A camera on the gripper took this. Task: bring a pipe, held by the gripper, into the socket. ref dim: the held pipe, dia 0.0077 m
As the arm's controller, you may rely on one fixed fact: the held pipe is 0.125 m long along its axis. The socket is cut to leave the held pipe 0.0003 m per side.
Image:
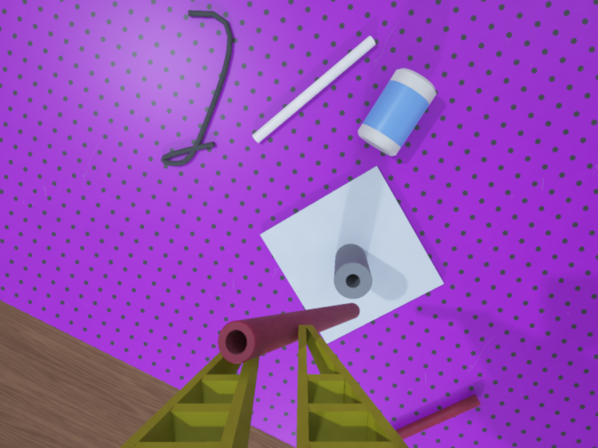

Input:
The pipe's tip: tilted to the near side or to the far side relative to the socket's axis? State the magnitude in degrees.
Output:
19.0 degrees to the far side

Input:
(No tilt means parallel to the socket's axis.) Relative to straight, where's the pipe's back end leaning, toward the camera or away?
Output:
It's leaning toward the camera.

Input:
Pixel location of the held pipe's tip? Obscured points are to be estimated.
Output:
[351, 310]

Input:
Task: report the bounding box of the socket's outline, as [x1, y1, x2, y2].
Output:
[345, 274, 360, 287]

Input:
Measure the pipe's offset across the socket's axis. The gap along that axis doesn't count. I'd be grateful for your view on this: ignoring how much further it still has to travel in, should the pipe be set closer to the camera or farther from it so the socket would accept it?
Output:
closer

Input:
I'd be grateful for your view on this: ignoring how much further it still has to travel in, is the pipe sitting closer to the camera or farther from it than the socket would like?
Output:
farther

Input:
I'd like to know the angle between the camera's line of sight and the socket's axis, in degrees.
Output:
16.9

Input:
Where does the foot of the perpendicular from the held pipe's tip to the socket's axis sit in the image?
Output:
[355, 303]

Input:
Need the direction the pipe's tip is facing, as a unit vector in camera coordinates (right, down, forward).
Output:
[0.29, 0.15, 0.94]

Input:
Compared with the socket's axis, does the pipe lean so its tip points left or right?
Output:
right

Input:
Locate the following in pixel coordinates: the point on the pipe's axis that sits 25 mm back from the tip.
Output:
[341, 313]

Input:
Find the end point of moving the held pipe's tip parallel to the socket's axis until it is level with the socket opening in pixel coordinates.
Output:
[350, 287]

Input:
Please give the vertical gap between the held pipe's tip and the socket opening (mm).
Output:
36.4

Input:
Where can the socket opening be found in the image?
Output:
[352, 281]

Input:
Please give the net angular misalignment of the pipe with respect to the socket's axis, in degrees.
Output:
21.2
